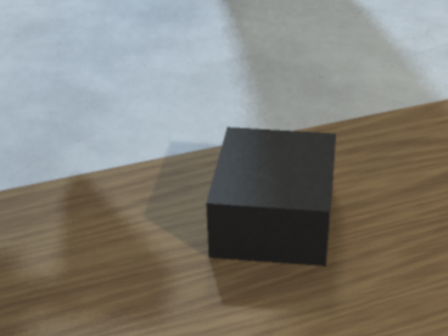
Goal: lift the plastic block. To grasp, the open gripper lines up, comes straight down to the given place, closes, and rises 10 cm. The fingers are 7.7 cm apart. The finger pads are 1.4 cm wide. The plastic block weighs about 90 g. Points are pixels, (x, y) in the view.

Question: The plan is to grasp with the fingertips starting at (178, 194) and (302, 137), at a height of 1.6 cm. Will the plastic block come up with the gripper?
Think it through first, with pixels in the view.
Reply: Way in: clear.
The fingers overlap it by 1.4 cm from their tips.
They meet a corner or a slope.
That's too steep for friction to hold.
Answer: No.
